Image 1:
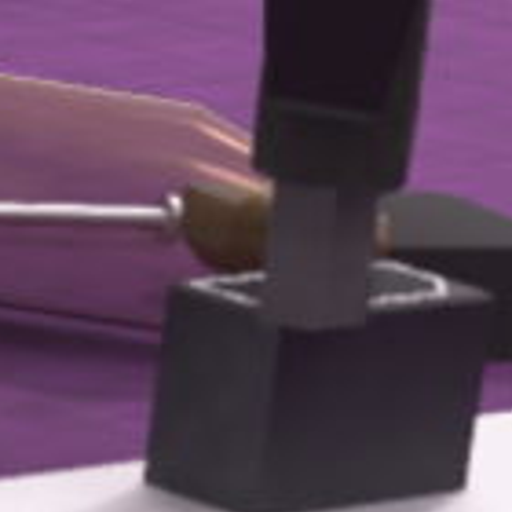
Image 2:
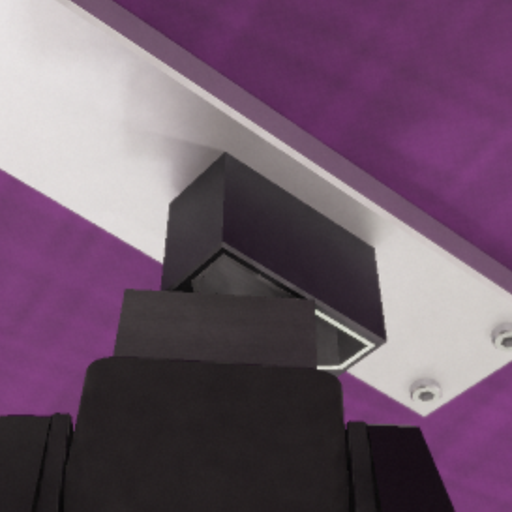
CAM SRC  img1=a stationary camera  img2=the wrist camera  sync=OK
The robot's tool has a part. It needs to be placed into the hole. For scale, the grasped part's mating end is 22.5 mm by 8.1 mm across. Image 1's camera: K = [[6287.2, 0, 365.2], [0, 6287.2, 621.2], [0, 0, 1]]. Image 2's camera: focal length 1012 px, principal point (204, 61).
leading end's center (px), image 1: (317, 296)
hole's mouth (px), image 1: (334, 287)
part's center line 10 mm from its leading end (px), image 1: (332, 172)
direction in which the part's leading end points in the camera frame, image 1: [-0.12, 0.95, 0.28]
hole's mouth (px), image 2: (275, 321)
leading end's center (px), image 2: (218, 316)
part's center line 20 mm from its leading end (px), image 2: (208, 461)
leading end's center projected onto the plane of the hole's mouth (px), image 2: (218, 312)
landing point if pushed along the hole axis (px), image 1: (316, 302)

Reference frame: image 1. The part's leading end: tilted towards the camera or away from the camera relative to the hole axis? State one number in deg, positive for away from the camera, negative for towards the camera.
1

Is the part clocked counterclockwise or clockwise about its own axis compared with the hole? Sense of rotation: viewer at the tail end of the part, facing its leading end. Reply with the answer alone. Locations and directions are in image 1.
counterclockwise

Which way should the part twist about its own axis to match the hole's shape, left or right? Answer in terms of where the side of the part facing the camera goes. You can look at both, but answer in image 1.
left

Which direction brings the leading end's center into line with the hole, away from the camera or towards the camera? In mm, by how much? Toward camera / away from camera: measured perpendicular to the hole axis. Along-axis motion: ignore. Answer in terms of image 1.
away, 6.8 mm

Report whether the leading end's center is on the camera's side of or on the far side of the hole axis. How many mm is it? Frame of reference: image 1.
camera's side, 6.8 mm
